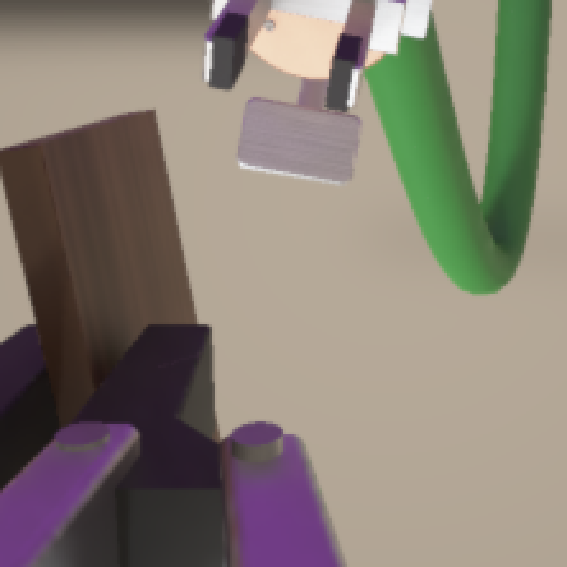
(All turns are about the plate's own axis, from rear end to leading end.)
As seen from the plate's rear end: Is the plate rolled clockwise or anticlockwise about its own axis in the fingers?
anticlockwise
